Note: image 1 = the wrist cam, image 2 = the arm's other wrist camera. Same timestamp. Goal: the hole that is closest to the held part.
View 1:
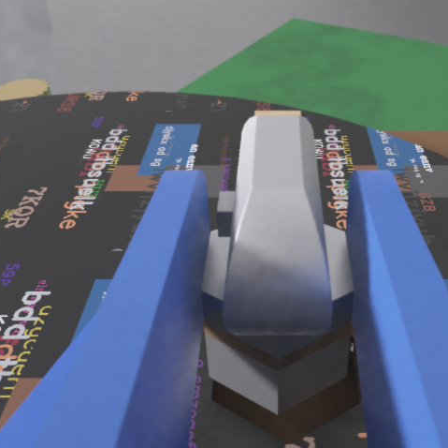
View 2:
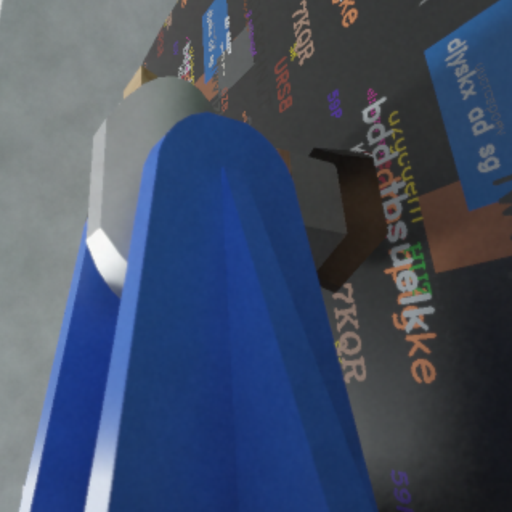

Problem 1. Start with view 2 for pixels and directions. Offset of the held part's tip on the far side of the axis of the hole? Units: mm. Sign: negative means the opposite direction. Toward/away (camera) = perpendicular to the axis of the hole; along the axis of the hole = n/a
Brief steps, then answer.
View 2: tip at (299, 219), hole at (323, 215)
View 1: tip at (277, 347), hole at (288, 360)
Let g be the gap along the axis, d the offset away from view 2's camera, and s the offset downward in view 2
s ≈ 1.5 mm
In view 2 it looks 4.0 mm out along the axis: 0.73 g + 0.69 d - 0.01 s = 4.0
In view 1 it looks -1.7 mm across the axis (right is positive): -0.9 d - 0.43 s = -1.7
Solving: g = 4.4 mm, d = 1.2 mm
=> 1.2
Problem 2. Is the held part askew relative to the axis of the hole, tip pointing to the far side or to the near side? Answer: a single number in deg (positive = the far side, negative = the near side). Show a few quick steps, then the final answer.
If it were straight, the held part would be seen about 49° from end-on
It's seen about 49° from end-on
Its rear end leans 49 - 49 = 0°
=> 0
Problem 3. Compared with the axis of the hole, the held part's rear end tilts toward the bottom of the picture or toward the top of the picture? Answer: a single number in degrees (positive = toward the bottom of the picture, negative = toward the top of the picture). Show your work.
Tip at (299, 219)
30 mm back along its center line: (148, 188)
If it were straight, that would be at (148, 188)
The difference has a component of 0.0 px toward the top of the picture
At about 6.45 px/mm, that's 0.0 / 6.45 = 0.0 mm
Its rear end leans asin(0.0 / 30) = 0° that way
=> 0
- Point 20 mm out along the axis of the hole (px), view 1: (289, 272)
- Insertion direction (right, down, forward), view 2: [0.91, 0.18, 0.39]
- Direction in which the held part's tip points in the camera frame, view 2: [0.91, 0.18, 0.39]
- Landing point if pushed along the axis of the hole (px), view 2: (317, 223)
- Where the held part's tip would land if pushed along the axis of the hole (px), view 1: (277, 365)
